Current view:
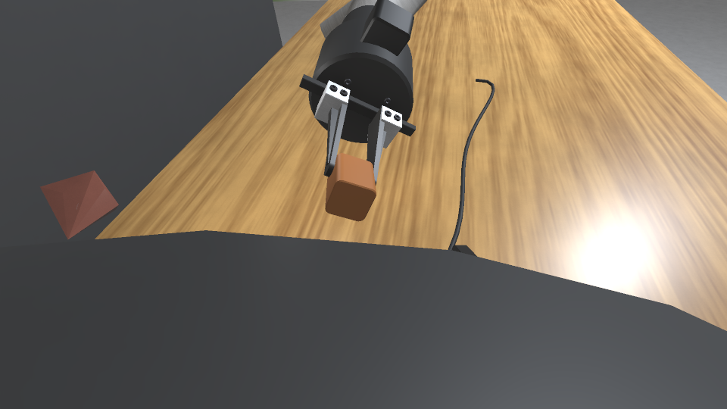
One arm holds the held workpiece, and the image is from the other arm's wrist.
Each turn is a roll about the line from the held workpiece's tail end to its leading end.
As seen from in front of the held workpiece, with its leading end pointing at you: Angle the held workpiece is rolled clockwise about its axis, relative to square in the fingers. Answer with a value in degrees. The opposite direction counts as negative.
-5
